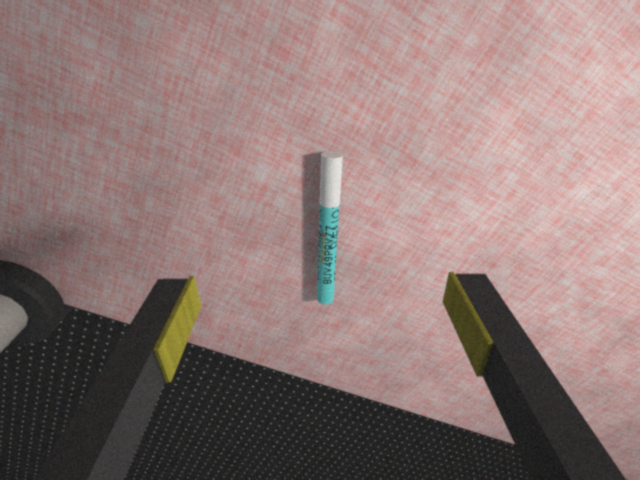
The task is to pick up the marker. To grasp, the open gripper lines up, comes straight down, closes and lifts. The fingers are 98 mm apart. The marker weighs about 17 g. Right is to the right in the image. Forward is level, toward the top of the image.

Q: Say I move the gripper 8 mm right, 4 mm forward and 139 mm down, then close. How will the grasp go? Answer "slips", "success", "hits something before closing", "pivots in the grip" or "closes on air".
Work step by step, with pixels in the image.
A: Open fingertips: [261, 163] and [396, 161]
Their height above the table: 19 mm
Way in: clear.
Between the pads: nothing. They close 3 mm short of it.
Answer: closes on air

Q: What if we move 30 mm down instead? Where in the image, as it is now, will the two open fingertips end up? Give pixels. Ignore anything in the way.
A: [216, 249] and [424, 246]

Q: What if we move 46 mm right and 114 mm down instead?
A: [315, 181] and [460, 179]
